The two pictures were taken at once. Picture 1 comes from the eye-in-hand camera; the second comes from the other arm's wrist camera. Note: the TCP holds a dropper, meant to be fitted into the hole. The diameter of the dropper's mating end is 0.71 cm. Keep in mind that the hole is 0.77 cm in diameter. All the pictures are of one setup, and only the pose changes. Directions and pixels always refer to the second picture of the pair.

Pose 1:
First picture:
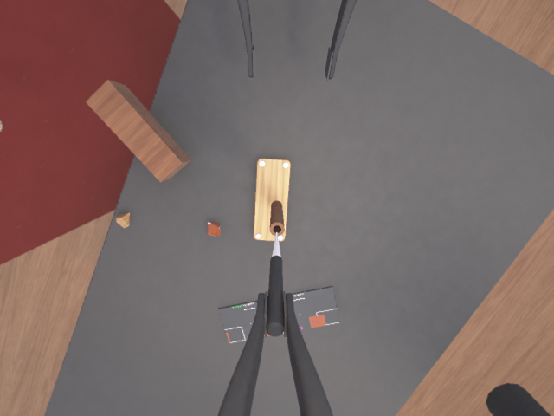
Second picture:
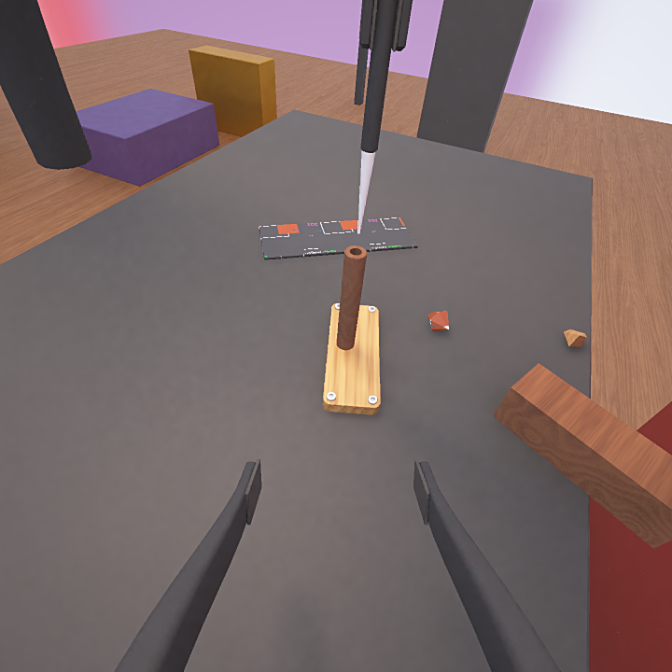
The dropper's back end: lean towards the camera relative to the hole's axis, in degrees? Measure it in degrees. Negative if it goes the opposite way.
-4.1
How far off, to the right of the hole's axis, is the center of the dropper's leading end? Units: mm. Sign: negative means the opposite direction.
0
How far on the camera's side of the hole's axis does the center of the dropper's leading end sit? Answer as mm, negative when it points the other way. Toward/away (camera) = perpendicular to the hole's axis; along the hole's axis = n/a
2

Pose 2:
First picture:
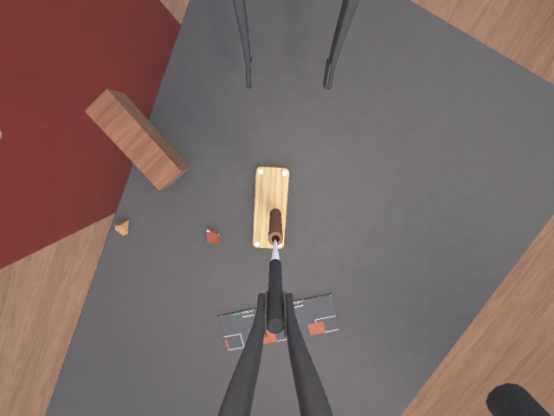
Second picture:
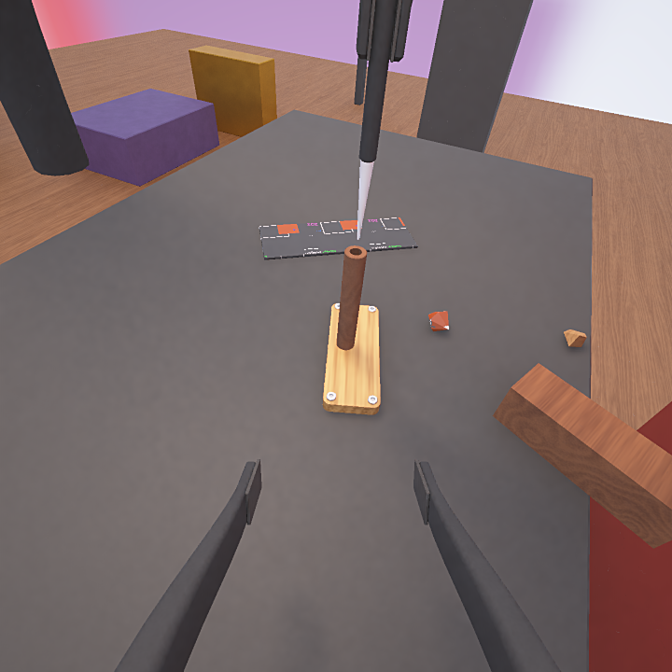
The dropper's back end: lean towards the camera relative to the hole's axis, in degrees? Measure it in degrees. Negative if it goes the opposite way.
0.0
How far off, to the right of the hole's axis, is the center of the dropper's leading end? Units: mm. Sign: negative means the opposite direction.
0
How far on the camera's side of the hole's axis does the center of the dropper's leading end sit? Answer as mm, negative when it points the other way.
3

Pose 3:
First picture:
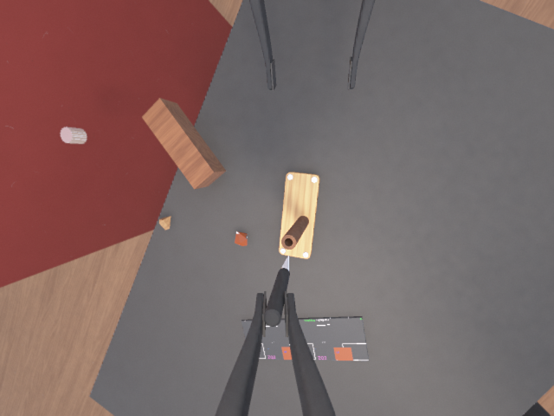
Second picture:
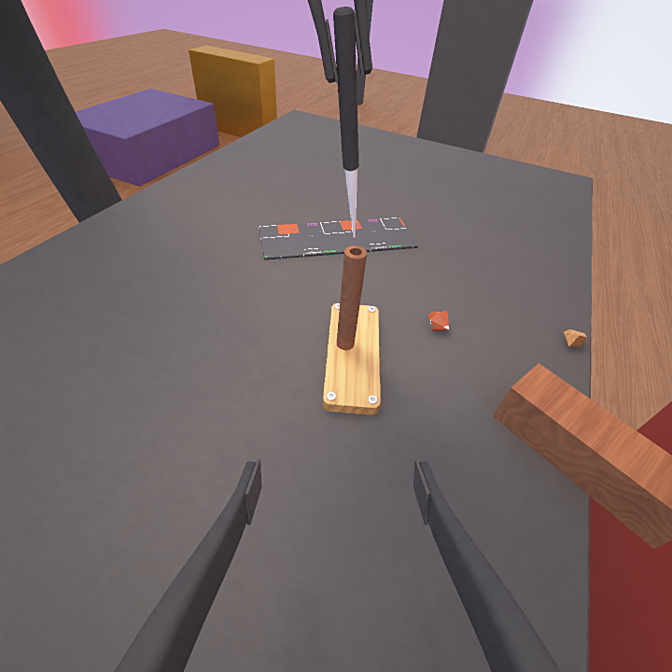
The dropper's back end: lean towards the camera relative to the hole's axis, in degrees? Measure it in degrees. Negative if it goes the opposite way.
6.4
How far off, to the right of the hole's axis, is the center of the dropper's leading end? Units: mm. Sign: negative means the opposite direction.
-2
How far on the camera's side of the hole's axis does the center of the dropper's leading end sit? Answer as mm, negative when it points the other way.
-12

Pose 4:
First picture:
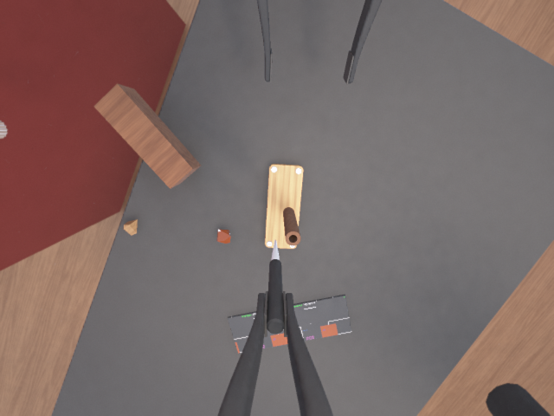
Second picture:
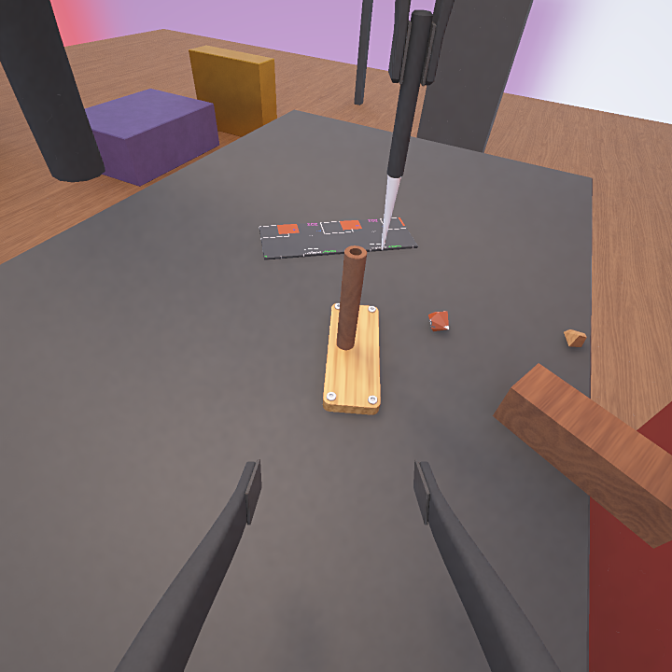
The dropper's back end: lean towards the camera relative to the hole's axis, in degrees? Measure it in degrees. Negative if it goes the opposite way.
0.0
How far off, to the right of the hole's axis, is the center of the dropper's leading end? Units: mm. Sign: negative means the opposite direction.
16
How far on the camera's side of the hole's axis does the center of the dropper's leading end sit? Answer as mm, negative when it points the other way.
-3
